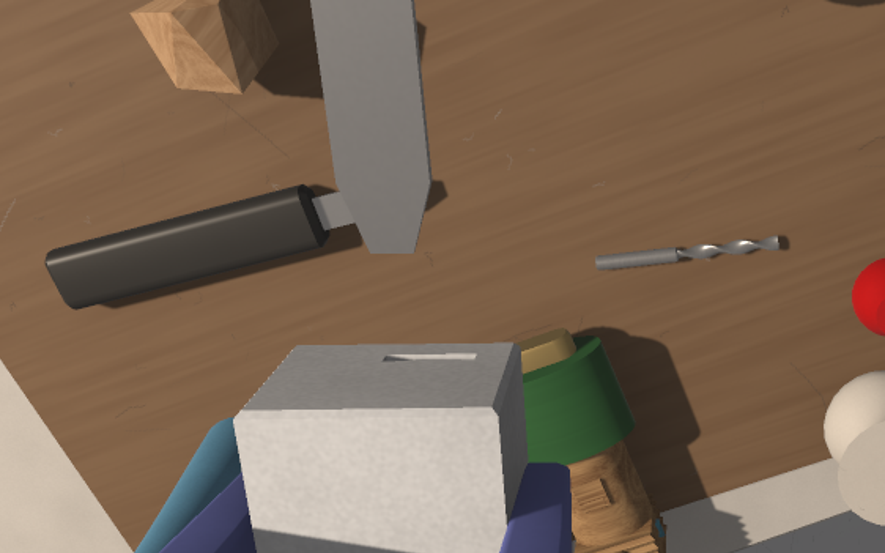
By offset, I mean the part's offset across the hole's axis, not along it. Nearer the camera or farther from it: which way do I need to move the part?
Farther from it.

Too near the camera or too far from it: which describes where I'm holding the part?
Too near the camera.

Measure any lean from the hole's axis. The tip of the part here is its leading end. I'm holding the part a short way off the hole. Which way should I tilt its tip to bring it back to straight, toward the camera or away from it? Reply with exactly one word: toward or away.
toward

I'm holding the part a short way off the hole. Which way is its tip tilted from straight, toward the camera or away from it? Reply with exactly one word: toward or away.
away

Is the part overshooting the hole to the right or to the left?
left
